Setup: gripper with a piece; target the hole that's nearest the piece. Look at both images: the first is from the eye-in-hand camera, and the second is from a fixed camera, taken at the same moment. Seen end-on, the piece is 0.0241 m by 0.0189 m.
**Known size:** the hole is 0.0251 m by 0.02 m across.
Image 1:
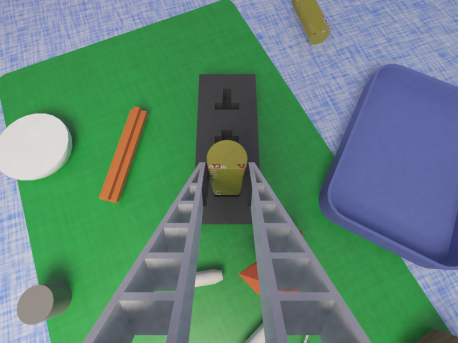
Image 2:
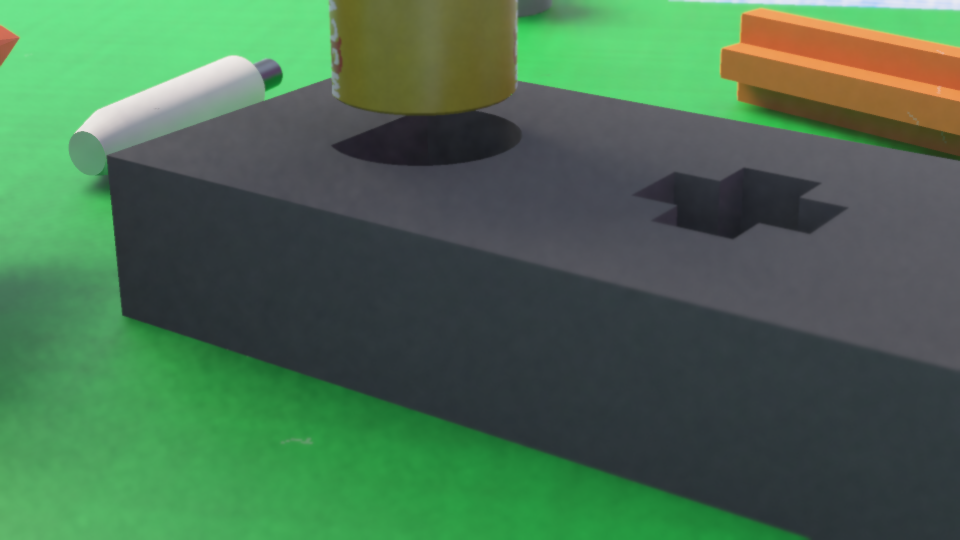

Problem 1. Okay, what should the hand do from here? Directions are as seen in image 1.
It's lined up and straight, so guide it straight in.
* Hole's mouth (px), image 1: (226, 188)
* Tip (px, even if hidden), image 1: (226, 186)
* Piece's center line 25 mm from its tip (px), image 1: (226, 177)
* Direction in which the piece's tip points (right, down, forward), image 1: [0.00, 0.32, 0.95]
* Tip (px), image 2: (423, 88)
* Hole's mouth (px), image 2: (425, 135)
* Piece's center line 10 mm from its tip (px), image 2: (421, 12)
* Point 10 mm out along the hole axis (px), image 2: (423, 59)
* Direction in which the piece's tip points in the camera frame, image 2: [0.00, 0.92, 0.38]
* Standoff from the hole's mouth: 6.1 mm
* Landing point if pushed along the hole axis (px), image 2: (424, 134)
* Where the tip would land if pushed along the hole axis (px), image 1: (226, 188)
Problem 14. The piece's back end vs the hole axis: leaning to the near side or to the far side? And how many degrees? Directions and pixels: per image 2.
0°
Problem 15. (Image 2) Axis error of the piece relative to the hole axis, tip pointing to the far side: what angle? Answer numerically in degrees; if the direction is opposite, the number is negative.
0
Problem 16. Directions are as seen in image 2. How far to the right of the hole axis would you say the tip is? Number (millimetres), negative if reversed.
-0.1
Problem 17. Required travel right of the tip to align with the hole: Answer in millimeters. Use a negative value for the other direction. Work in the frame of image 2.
0.1
